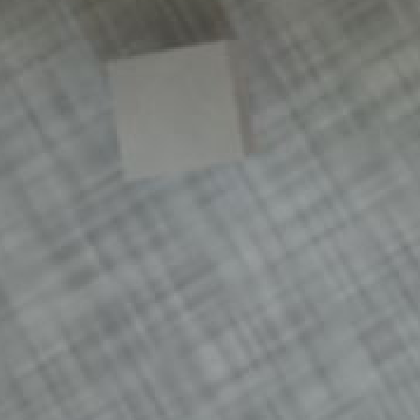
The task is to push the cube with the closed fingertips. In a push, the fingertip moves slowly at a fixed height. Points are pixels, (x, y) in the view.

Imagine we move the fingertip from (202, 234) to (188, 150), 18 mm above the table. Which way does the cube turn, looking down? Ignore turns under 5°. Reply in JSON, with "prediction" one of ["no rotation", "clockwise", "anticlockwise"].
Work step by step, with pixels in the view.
In the view, it goes mostly up.
The center of mass is at (185, 107).
The push's line passes through the center of mass.
Pushing up, through the center of mass, slides it with almost no turn.
Answer: {"prediction": "no rotation"}
